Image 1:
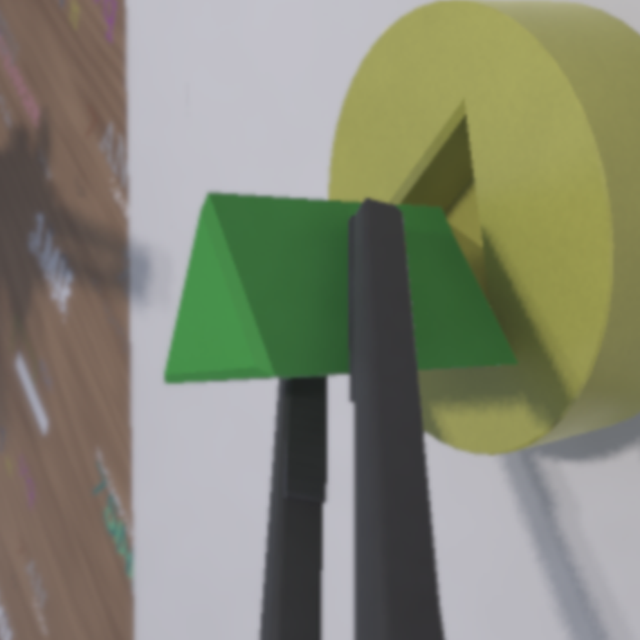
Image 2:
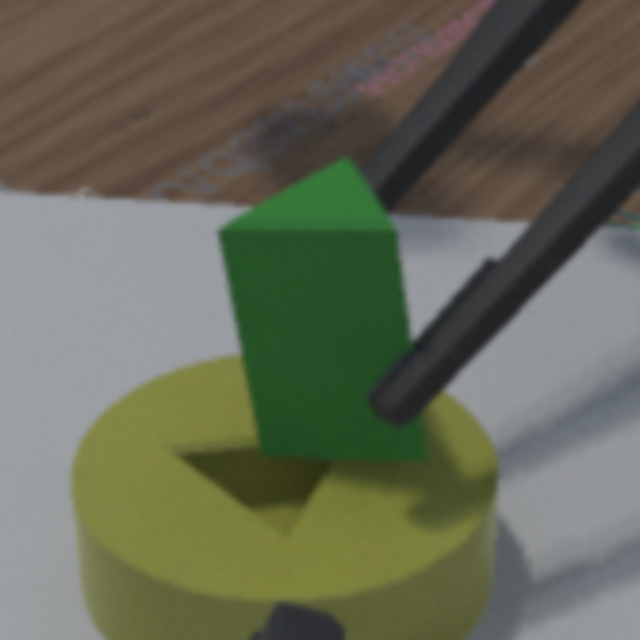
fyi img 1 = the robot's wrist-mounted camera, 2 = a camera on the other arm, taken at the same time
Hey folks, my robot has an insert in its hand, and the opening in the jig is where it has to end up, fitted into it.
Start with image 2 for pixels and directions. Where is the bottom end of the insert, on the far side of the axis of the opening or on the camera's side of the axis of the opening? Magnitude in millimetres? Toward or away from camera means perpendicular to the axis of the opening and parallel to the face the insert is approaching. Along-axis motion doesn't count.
5.1 mm to the far side

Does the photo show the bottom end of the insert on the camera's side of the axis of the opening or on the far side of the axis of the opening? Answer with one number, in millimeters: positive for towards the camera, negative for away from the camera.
-5.1

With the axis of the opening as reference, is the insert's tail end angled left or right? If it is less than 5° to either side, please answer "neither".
Left

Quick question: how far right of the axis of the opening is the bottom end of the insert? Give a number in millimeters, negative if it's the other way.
12.8

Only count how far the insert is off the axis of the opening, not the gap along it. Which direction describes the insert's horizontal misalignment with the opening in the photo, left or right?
Right

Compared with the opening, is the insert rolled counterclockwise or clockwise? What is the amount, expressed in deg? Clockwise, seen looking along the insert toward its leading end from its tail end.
34° counterclockwise

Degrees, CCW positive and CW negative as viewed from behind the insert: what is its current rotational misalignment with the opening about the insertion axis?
34°

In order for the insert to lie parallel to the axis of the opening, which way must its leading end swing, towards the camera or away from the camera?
Away

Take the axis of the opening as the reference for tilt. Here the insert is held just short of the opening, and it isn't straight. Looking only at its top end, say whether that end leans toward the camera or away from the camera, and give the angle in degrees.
Away from the camera, 3°
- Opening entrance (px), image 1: (439, 214)
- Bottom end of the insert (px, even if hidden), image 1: (454, 314)
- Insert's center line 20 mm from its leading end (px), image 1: (332, 315)
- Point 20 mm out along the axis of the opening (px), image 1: (314, 229)
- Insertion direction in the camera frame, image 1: [0.84, -0.11, 0.53]
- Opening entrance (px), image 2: (269, 469)
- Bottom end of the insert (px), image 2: (358, 437)
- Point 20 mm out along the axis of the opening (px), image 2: (266, 350)
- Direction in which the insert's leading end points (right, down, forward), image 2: [0.15, 0.79, 0.59]
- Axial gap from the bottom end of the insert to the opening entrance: 1.9 mm
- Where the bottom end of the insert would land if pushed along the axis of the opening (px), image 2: (358, 447)
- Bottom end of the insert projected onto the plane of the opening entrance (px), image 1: (465, 312)

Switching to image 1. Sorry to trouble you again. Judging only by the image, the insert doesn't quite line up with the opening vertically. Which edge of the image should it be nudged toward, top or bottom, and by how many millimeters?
Top, 13.5 mm

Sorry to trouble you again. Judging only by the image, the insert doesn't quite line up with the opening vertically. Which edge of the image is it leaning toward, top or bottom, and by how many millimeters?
Bottom, 13.5 mm

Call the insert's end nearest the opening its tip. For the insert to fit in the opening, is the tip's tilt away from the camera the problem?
Yes

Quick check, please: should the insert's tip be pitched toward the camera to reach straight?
Yes
